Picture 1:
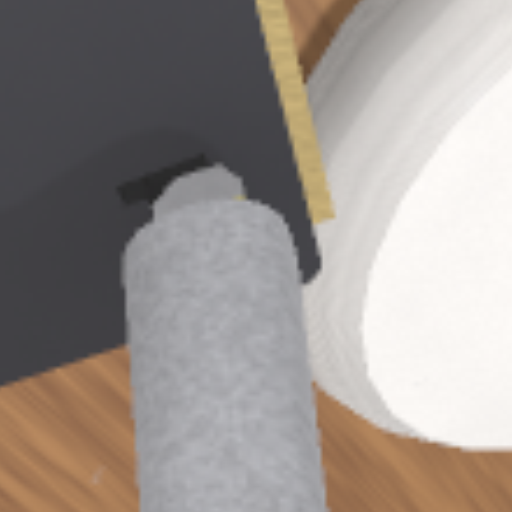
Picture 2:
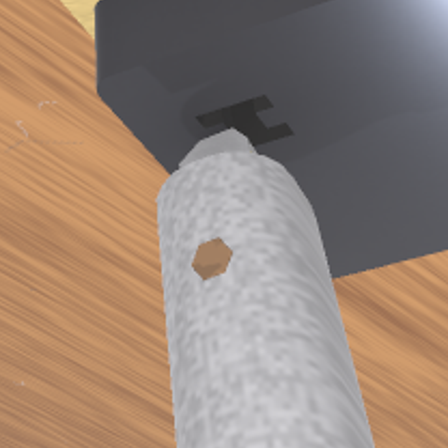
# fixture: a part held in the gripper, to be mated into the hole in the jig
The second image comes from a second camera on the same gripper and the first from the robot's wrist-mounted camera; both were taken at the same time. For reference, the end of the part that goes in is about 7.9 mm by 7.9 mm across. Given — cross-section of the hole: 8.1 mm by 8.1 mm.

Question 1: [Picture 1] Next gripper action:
Tilt the part's rear end 4° right and 11° towards the camera, pivoting on its leading end. Shift the part 3 mm left and 2 mm away from the camera. Then guide it straight in.
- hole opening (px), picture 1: (172, 204)
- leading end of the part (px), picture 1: (203, 185)
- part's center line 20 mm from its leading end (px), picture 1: (221, 373)
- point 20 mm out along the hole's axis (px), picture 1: (197, 358)
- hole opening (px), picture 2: (245, 125)
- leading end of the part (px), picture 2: (224, 146)
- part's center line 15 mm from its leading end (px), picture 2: (245, 270)
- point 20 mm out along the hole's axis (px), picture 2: (277, 324)
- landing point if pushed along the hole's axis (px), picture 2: (223, 140)
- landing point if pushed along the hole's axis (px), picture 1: (202, 180)
